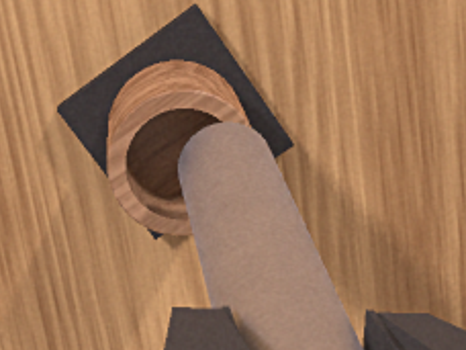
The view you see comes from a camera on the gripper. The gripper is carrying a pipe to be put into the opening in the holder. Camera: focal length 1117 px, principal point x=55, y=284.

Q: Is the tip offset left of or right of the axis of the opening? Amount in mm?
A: 7 mm right
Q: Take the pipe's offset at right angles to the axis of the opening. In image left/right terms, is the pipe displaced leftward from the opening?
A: No
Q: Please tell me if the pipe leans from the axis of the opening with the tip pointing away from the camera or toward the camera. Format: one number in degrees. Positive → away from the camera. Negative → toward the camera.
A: -6
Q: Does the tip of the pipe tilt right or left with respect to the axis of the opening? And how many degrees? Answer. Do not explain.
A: 1° left
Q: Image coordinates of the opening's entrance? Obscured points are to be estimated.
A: x=182, y=165
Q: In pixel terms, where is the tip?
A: x=224, y=166
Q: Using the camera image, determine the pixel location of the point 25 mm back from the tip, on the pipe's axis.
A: x=246, y=228
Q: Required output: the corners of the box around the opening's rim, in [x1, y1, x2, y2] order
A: [125, 108, 240, 219]
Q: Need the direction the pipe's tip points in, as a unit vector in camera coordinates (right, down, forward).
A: [0.00, -0.47, 0.88]
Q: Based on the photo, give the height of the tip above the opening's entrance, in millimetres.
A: 4
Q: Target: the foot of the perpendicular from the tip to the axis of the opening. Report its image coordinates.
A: x=184, y=172
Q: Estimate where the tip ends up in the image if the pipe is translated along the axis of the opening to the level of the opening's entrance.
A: x=222, y=159
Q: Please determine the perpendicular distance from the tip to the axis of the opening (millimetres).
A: 7
